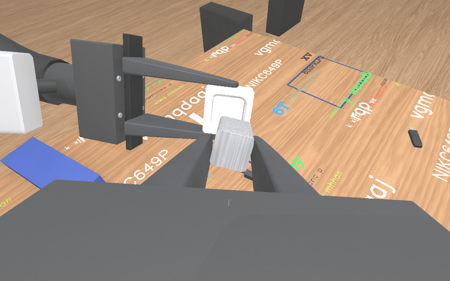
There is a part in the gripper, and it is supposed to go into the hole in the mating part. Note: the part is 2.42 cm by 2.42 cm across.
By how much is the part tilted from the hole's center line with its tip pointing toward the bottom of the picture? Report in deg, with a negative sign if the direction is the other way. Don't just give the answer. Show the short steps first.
Tip at (232, 133)
30 mm back along its center line: (231, 147)
If it were straight, that would be at (231, 147)
The difference has a component of 0.0 px toward the top of the picture
At about 1.43 px/mm, that's 0.0 / 1.43 = 0.0 mm
Its back end leans asin(0.0 / 30) = 0° that way
Answer: 0
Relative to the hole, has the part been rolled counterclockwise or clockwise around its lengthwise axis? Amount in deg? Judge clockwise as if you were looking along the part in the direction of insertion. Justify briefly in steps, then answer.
Across its tip, its midline runs from (217, 129) to (247, 137)
Matched to the hole, that would run from (217, 131) to (248, 135)
So it's rolled about 7° clockwise
Answer: 7 degrees clockwise
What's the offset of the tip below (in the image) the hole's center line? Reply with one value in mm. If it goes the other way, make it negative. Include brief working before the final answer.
Tip at (232, 133), hole at (227, 113)
Gap along the axis ≈ 30.0 mm
Pushed straight in, it lands at (233, 123)
Its miss has a component of 10.0 px toward the bottom of the picture
Scale that way ≈ 1.1 px/mm
Offset = 10.0 / 1.1 = 9.1 mm
Answer: 9.1
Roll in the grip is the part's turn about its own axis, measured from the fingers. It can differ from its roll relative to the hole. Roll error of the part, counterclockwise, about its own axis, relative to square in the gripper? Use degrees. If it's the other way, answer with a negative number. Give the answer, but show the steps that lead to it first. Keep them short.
Across its tip, its midline runs from (217, 129) to (247, 137)
Square in the fingers, that would run from (216, 132) to (248, 134)
So it's rolled about 11° clockwise
Answer: -11
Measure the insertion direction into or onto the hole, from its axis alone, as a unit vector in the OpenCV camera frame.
[0.05, -0.34, 0.94]
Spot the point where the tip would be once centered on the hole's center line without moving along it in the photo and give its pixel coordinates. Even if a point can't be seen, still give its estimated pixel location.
(225, 122)
